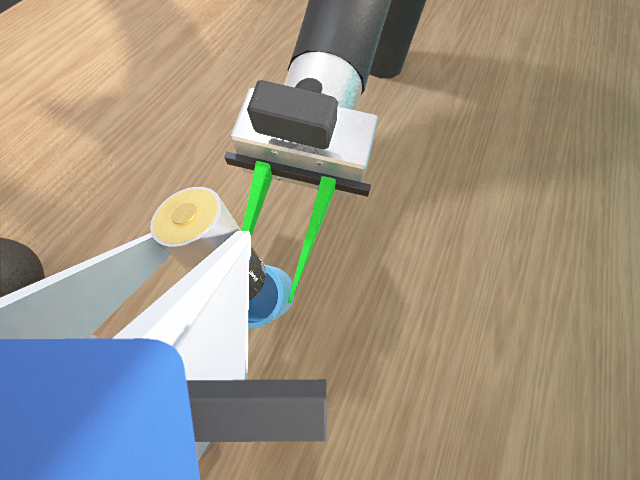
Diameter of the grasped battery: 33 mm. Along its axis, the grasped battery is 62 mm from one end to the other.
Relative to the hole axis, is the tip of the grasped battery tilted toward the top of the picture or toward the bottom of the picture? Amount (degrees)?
down, 27.0°
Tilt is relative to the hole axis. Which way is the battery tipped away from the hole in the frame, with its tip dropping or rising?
dropping
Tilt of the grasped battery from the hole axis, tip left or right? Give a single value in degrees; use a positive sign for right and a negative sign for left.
9.6
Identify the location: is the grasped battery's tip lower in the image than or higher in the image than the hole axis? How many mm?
higher, 9.9 mm
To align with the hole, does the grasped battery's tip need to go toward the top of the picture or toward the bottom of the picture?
down
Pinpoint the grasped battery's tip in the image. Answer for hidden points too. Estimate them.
[238, 279]
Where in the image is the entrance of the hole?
[251, 295]
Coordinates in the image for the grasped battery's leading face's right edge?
[266, 276]
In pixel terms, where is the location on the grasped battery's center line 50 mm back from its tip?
[197, 229]
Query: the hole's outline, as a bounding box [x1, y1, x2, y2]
[224, 268, 277, 322]
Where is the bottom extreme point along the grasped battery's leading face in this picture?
[232, 305]
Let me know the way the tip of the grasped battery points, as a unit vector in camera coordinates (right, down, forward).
[0.20, 0.55, 0.81]
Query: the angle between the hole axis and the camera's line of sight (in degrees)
13.1°
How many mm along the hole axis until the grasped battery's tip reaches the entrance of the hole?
Can't tell exactly when looking along the axis: about 12 to 36 mm. A side view would help.
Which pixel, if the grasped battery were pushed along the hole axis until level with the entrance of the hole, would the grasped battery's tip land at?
[246, 279]
